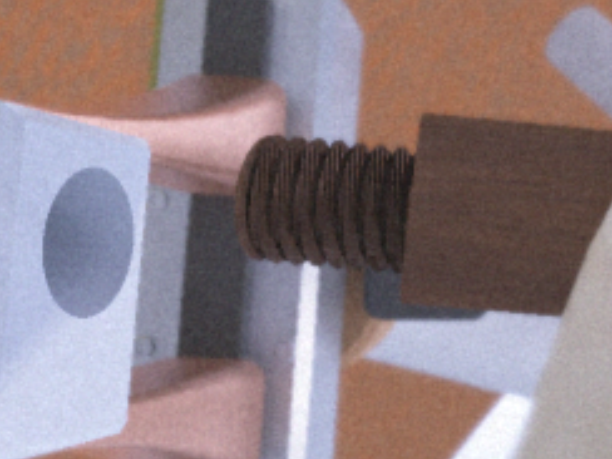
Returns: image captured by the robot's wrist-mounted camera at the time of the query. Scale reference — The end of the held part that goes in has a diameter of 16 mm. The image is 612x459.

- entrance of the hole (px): (91, 242)
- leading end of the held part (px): (261, 197)
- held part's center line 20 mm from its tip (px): (424, 212)
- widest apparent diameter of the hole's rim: 152 px
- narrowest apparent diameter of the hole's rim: 90 px
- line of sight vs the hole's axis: 59.0°
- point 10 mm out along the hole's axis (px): (178, 246)
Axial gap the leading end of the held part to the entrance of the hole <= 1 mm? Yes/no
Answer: no
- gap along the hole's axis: 16 mm
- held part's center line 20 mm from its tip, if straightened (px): (424, 204)
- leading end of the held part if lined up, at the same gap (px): (232, 248)
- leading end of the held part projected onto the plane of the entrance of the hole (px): (129, 191)
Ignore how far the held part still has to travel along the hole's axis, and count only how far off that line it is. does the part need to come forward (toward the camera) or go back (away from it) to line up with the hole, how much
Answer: forward, 7 mm
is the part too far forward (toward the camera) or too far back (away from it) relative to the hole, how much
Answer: too far back, 7 mm
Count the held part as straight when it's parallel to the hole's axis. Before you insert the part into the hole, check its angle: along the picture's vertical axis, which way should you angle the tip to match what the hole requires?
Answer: Down
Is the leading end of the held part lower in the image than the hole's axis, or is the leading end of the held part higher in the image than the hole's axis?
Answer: higher
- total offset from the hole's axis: 9 mm
